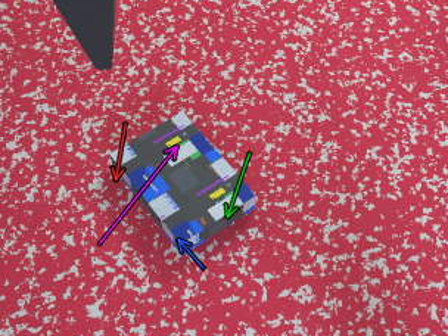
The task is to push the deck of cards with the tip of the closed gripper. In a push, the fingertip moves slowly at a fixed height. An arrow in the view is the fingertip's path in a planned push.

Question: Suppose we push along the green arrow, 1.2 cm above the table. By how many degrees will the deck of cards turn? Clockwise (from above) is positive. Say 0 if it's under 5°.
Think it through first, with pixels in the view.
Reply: The push goes from (249, 153) to (227, 217).
In the view, it goes mostly down.
The center of mass is at (182, 181).
The push's line passes right of the center of mass.
Pushing down, right of the center of mass, turns it clockwise.
Answer: 27
